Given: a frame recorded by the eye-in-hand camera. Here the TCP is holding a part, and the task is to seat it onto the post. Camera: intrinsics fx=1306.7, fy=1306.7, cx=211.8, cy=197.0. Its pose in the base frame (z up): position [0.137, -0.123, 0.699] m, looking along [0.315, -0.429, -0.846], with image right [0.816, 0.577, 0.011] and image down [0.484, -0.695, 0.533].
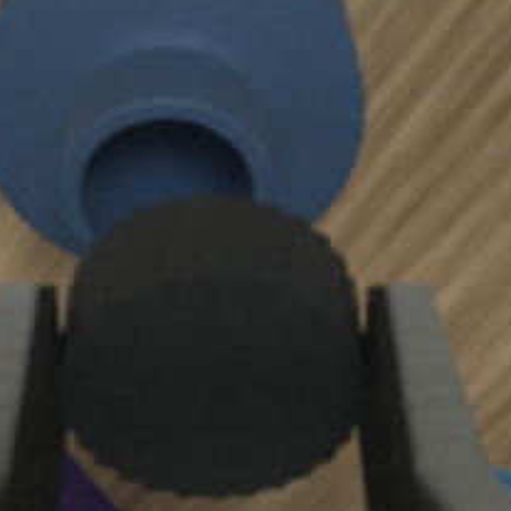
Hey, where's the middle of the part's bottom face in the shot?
x=212, y=310
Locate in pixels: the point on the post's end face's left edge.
x=63, y=195
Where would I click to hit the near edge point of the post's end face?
x=167, y=104
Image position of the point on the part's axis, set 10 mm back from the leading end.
x=212, y=377
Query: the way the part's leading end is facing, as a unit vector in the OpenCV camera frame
[0.00, -0.59, 0.81]
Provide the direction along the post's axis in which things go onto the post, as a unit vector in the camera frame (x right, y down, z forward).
[-0.01, -0.53, 0.85]
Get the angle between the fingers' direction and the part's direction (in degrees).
0
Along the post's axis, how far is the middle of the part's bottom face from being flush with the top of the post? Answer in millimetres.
17.4 mm
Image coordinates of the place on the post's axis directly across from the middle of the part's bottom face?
x=164, y=285
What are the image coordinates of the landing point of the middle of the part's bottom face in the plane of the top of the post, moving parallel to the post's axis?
x=210, y=220
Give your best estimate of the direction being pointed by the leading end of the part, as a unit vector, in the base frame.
[-0.03, 0.07, -1.00]
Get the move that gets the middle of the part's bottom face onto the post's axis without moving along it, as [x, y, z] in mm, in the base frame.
[-6.0, -0.1, 0.0]
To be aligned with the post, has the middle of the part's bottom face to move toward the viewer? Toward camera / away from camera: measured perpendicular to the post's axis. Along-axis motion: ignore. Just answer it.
Yes
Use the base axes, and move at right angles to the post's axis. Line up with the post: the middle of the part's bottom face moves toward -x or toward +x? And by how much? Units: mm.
6.0 mm -x
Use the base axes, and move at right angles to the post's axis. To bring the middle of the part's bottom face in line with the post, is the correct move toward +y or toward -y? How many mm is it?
0.1 mm -y
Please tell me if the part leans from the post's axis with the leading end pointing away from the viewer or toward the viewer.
Toward
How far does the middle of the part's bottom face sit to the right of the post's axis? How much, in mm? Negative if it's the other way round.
5.0
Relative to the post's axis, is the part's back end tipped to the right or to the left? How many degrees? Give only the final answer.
1° left
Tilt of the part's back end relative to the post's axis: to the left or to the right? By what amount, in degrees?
1° left
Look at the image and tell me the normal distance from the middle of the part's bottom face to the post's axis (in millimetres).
6.0
